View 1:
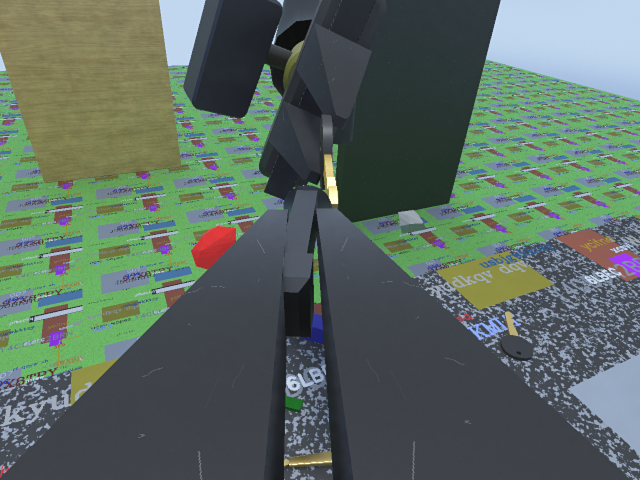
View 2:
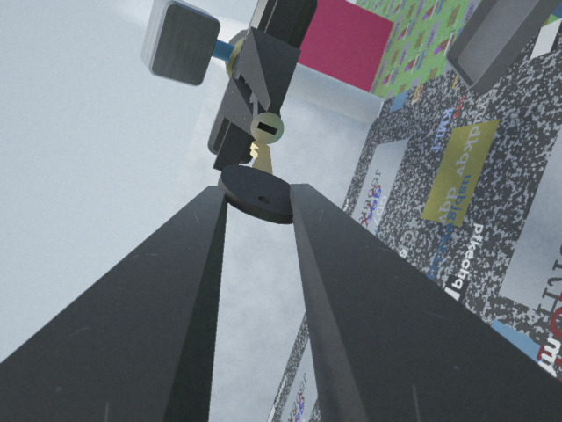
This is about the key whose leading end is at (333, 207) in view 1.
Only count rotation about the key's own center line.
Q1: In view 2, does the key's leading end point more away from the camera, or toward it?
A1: Away

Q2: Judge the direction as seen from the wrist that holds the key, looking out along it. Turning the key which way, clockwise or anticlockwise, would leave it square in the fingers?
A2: Anticlockwise

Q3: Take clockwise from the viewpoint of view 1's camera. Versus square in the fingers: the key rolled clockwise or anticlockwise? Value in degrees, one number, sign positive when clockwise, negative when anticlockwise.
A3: -23
